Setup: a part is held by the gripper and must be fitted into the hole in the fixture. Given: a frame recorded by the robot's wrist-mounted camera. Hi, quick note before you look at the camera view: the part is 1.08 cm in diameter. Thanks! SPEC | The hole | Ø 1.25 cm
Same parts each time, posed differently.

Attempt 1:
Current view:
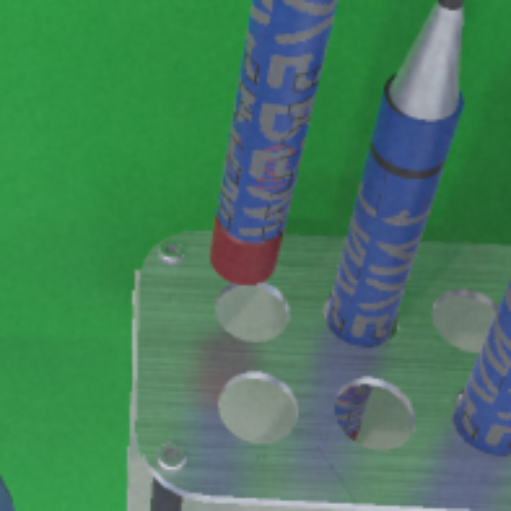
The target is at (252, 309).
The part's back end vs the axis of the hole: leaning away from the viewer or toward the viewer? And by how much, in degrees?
away, 1°
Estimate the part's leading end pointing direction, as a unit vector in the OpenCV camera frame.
[-0.03, 0.74, 0.67]

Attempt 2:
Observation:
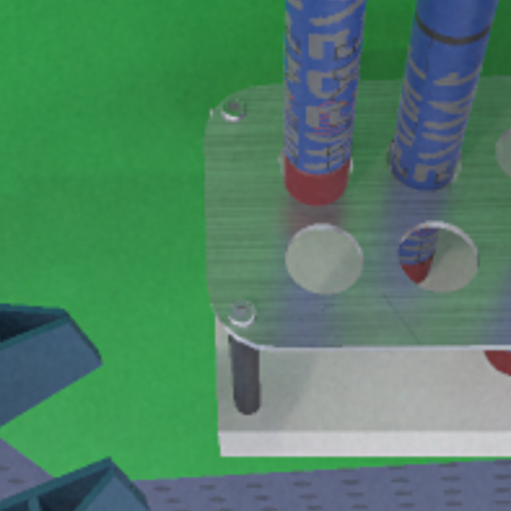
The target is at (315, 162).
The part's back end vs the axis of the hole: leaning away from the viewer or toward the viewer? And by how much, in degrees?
0°
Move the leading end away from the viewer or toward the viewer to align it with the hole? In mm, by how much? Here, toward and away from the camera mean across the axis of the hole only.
away, 4 mm
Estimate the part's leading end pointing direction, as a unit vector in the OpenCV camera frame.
[0.14, 0.57, 0.81]

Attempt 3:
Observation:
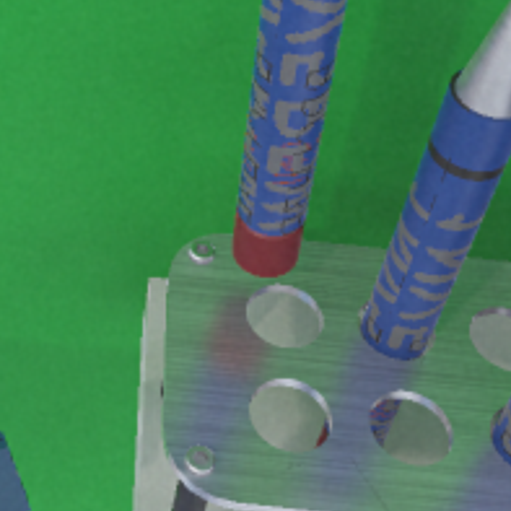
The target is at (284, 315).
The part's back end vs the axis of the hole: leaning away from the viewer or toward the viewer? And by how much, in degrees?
toward, 3°
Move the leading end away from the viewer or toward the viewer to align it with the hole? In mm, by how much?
toward, 4 mm
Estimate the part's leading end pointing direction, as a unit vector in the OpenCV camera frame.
[0.01, 0.72, 0.69]

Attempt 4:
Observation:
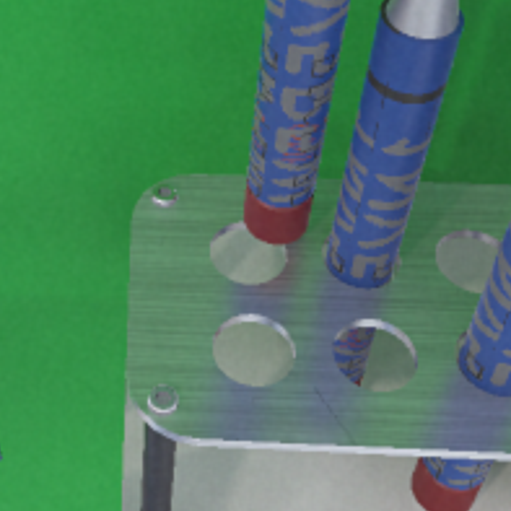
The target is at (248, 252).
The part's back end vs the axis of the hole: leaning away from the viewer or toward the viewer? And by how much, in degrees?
toward, 6°
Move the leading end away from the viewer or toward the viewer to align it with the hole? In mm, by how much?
toward, 7 mm
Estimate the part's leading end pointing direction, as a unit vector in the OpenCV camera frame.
[0.04, 0.66, 0.75]

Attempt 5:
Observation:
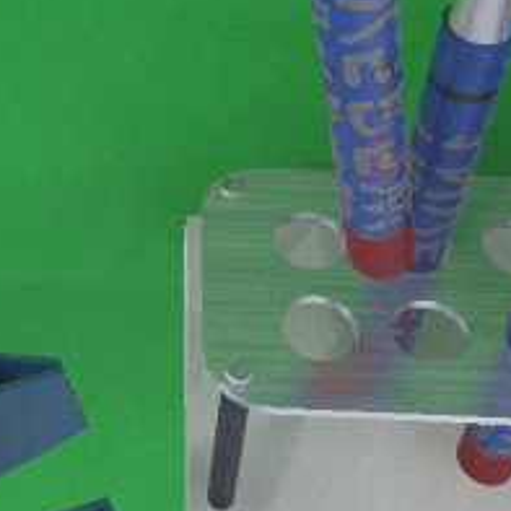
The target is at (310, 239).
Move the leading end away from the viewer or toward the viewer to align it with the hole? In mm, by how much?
away, 11 mm
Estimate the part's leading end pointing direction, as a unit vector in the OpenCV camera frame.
[0.24, 0.72, 0.65]

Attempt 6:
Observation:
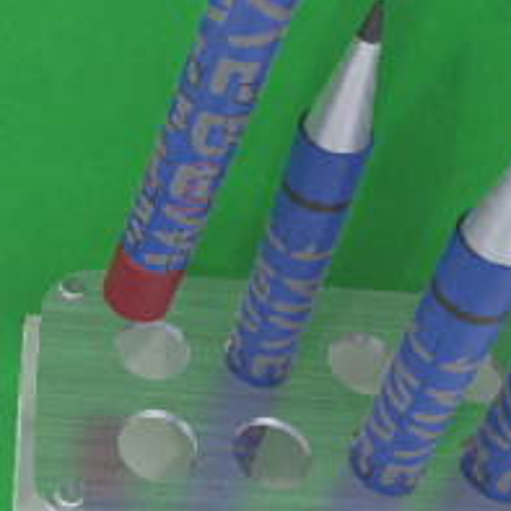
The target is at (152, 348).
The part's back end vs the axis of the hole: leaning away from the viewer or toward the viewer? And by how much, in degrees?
away, 6°
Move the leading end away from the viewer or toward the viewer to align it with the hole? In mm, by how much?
away, 7 mm
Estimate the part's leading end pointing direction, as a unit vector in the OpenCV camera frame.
[-0.25, 0.80, 0.55]

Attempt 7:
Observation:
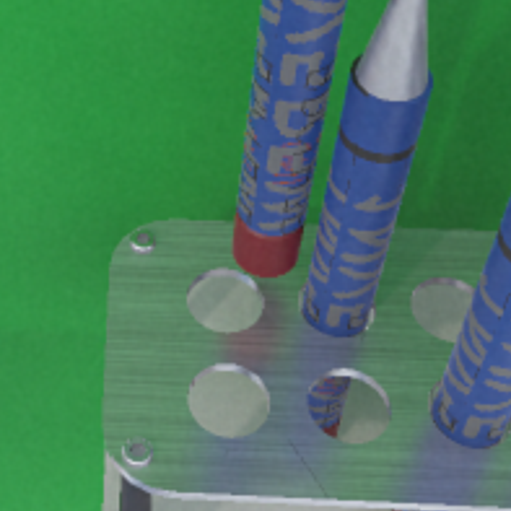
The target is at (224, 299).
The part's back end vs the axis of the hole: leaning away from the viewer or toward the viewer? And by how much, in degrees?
0°
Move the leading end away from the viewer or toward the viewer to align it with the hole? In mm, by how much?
toward, 5 mm
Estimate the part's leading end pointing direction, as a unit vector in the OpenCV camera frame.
[0.01, 0.72, 0.69]

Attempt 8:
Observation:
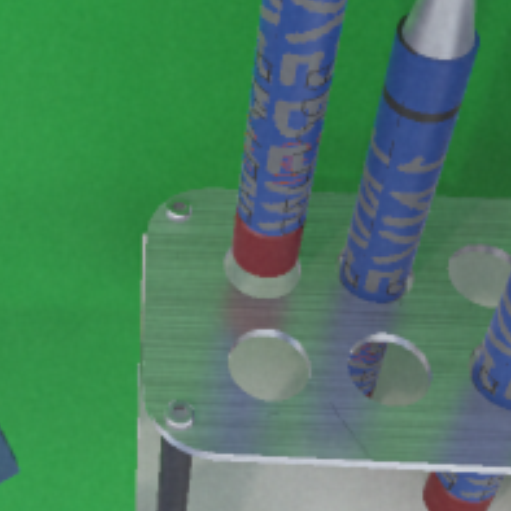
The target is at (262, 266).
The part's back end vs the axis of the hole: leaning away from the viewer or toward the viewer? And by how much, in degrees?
0°
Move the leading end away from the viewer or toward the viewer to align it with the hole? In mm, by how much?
0 mm
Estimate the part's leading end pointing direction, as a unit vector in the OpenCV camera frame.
[0.01, 0.72, 0.69]
